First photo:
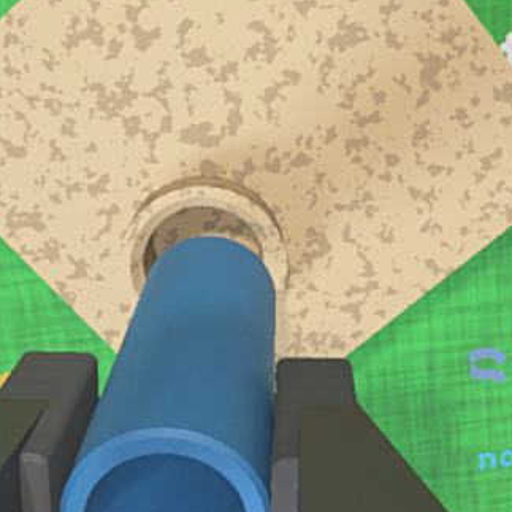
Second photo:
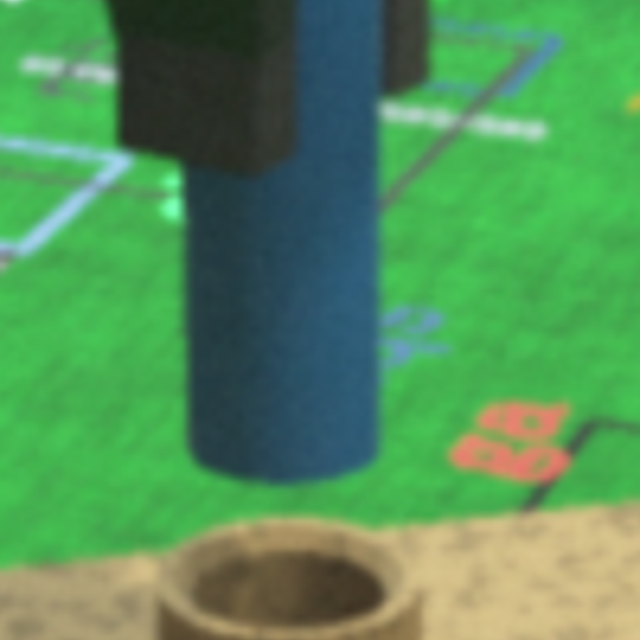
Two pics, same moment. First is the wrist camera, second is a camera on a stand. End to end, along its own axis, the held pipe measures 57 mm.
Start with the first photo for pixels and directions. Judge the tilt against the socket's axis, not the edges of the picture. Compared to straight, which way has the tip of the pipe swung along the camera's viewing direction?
Toward the camera
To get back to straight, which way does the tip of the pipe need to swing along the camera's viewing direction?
Away from the camera
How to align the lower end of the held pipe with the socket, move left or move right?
left
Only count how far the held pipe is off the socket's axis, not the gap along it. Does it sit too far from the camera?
No.
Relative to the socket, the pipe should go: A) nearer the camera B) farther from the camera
B
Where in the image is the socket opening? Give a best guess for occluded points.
(203, 267)
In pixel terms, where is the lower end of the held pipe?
(210, 298)
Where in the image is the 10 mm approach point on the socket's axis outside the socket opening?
(201, 287)
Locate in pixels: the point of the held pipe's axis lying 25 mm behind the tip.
(195, 372)
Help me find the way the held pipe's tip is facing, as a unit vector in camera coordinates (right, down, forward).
[-0.02, -0.32, 0.95]
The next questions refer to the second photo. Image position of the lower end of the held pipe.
(284, 448)
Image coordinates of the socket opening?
(288, 577)
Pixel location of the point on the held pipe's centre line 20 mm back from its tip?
(281, 266)
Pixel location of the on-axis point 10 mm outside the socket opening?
(288, 492)
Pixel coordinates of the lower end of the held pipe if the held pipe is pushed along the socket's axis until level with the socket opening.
(285, 584)
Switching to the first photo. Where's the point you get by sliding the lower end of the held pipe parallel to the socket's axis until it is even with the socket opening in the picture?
(212, 265)
